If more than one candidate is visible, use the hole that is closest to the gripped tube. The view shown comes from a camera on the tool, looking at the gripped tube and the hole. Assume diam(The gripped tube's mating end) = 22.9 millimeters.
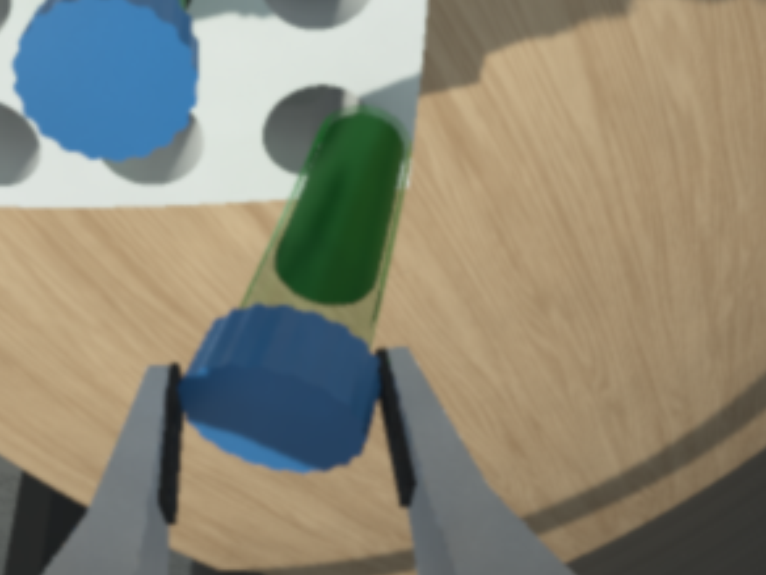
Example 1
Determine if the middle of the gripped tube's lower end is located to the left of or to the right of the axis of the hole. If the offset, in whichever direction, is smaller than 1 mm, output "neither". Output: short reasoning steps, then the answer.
Tip at x=364, y=145, hole at x=317, y=132
Gap along the axis ≈ 3.9 mm
Pushed straight in, it lands at x=361, y=136
Its miss has a component of 40.6 px right
Scale that way ≈ 4.2 px/mm
Offset = 40.6 / 4.2 = 9.7 mm
=> Right
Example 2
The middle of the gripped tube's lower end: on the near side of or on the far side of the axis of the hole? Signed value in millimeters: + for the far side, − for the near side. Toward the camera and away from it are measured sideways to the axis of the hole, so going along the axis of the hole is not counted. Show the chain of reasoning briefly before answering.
Tip at x=364, y=145, hole at x=317, y=132
Gap along the axis ≈ 3.9 mm
Pushed straight in, it lands at x=361, y=136
Its miss has a component of 17.7 px to the far side
Scale that way ≈ 3.39 px/mm
Offset = 17.7 / 3.39 = 5.2 mm
=> 5.2
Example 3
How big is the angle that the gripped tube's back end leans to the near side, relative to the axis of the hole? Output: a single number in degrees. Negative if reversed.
8
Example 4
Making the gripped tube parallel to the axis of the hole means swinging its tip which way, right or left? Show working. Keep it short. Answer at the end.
Tip at x=364, y=145
50 mm back along its center line: x=316, y=294
If it were straight, that would be at x=423, y=299
The difference has a component of 99.8 px left
At about 5.77 px/mm, that's 99.8 / 5.77 = 17.3 mm
Its back end leans asin(17.3 / 50) = 20° that way, so its tip points right
=> Left
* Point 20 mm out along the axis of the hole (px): x=331, y=183
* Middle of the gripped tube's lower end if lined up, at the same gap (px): x=319, y=141
